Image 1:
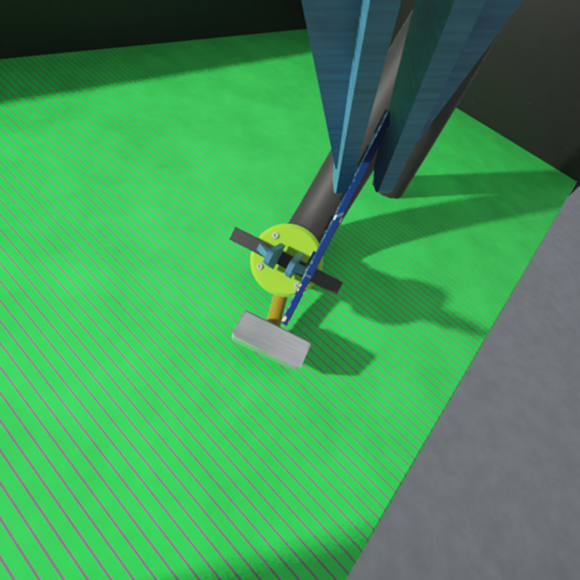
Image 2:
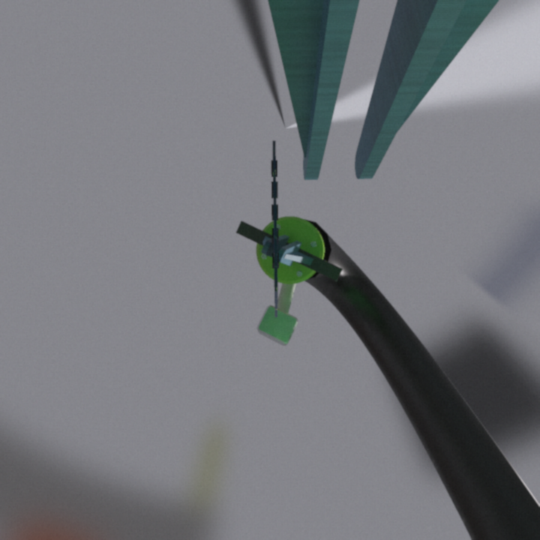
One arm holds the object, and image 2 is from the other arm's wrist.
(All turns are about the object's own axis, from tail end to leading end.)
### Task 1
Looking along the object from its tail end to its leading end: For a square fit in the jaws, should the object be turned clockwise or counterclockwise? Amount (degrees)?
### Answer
27.9 deg counterclockwise
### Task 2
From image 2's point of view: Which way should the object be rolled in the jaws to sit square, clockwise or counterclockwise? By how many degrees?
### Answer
27.9 deg clockwise
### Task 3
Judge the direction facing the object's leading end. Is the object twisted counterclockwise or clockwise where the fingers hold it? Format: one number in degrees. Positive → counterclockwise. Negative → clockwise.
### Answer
27.9
